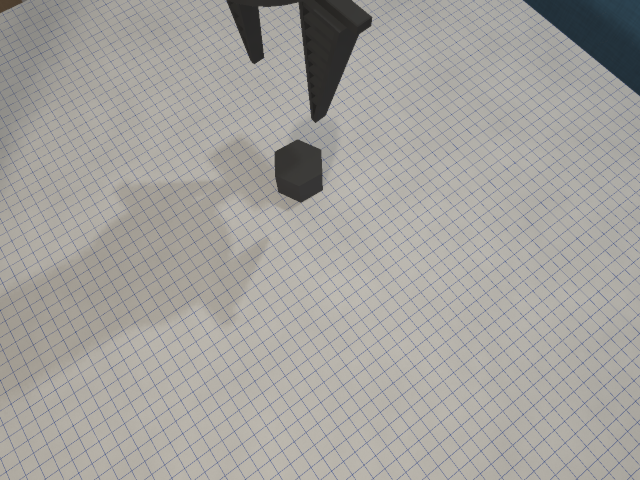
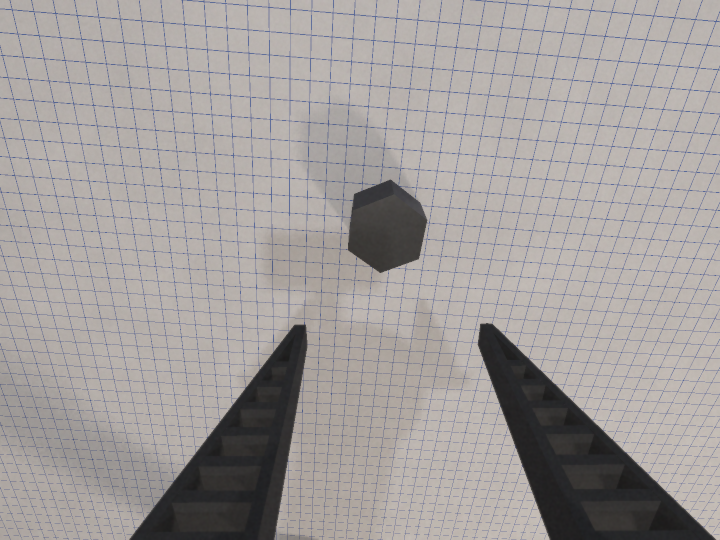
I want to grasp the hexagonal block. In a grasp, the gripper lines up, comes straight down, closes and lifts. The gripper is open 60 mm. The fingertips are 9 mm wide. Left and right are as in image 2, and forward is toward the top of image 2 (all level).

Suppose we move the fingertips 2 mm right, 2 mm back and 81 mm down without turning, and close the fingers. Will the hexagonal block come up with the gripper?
No.
